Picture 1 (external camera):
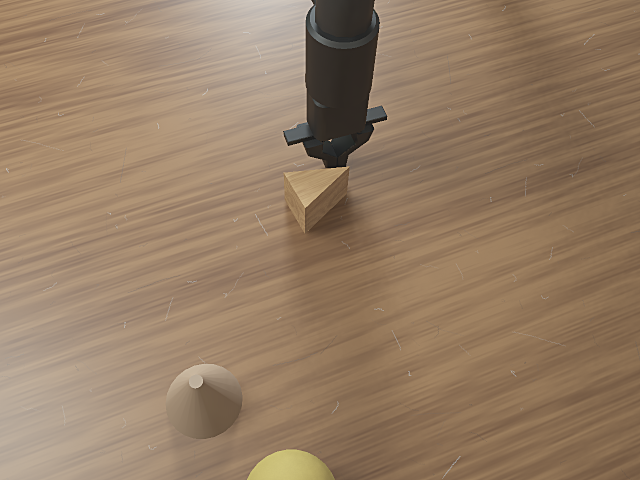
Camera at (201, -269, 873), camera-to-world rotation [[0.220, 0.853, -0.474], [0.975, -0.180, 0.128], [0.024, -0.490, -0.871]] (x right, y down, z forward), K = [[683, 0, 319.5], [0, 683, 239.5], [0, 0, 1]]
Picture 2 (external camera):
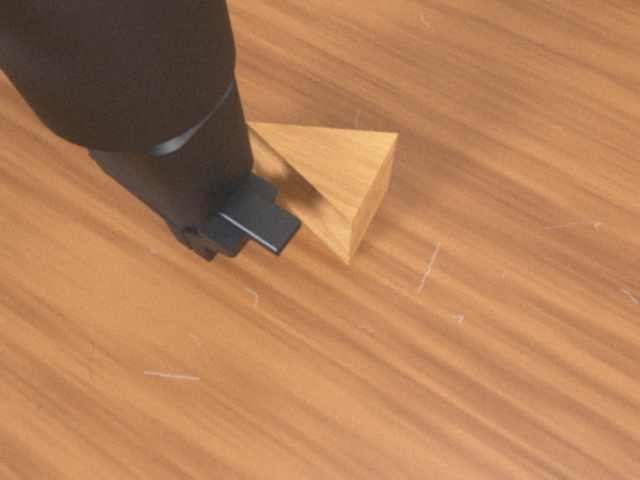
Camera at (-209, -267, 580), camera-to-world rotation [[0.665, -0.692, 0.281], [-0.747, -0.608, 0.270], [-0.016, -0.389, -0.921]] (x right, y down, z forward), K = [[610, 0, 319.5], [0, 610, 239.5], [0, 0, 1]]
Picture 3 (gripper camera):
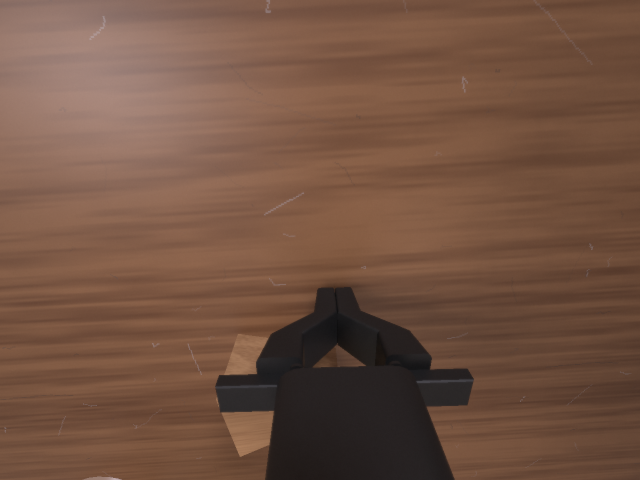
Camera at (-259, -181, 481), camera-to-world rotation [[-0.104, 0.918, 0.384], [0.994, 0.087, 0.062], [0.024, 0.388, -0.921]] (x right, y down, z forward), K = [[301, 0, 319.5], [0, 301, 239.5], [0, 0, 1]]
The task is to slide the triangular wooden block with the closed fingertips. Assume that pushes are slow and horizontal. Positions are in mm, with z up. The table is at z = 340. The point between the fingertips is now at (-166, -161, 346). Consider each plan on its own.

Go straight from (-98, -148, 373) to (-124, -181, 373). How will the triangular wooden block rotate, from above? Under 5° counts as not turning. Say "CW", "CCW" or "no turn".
CCW

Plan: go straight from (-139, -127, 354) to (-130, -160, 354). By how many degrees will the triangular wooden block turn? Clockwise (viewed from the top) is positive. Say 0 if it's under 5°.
0

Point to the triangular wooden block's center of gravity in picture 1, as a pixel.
(312, 195)

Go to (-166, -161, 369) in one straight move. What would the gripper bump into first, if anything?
Nothing
